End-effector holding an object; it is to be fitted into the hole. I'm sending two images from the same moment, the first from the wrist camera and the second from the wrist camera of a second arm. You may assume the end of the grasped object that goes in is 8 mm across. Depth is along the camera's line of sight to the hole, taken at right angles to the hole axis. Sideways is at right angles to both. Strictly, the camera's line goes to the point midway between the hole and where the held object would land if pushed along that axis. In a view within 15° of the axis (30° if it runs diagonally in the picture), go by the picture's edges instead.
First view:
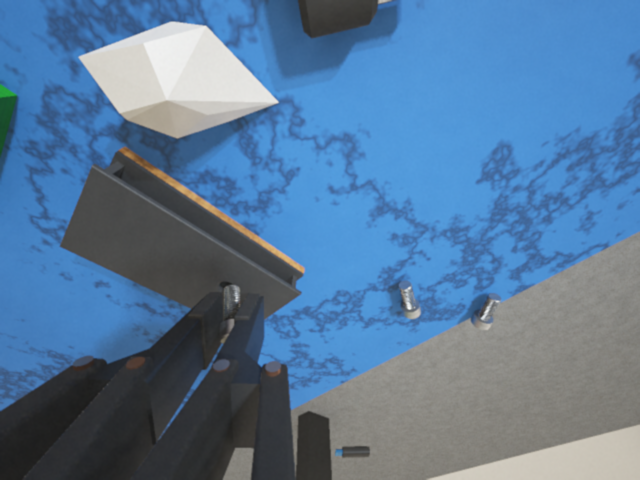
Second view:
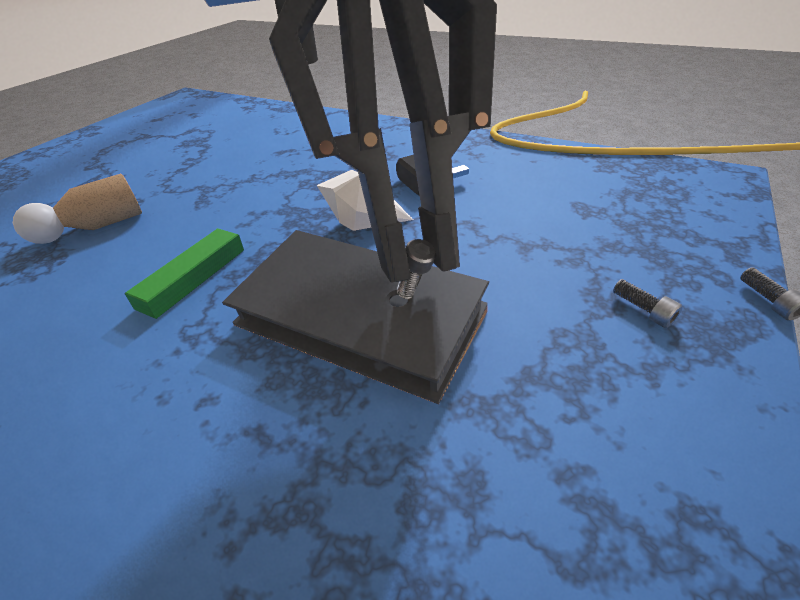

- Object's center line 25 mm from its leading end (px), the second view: (420, 254)
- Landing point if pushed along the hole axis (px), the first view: (232, 286)
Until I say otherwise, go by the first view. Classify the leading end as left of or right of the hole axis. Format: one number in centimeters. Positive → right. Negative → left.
0.28
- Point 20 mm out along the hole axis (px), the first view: (213, 319)
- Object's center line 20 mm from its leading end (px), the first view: (232, 323)
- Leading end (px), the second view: (405, 291)
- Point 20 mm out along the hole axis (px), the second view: (394, 263)
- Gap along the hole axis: 0.13 cm
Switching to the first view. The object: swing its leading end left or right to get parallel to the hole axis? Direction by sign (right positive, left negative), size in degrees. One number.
19
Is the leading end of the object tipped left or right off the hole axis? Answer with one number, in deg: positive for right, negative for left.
-19
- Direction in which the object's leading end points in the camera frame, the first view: [-0.23, -0.76, 0.61]
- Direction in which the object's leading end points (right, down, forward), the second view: [-0.23, 0.58, 0.78]
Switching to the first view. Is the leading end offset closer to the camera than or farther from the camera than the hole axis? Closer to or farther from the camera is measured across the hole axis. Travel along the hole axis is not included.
Closer
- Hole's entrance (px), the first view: (226, 287)
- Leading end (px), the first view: (231, 288)
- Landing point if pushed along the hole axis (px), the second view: (405, 294)
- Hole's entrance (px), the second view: (398, 298)
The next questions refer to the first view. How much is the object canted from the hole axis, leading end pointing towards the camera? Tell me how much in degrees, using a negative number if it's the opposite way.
5
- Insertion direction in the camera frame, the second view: [0.08, 0.70, 0.71]
